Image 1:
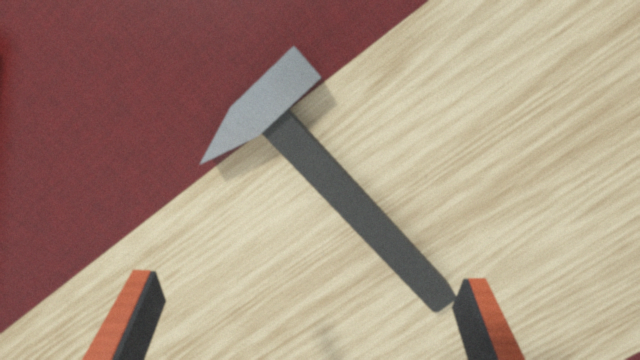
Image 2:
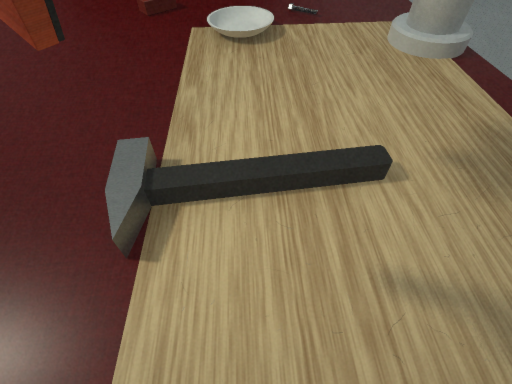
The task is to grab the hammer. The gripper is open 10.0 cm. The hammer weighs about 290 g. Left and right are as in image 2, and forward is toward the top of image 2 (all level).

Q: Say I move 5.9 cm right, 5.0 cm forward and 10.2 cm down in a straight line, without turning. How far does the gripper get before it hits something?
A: All the way
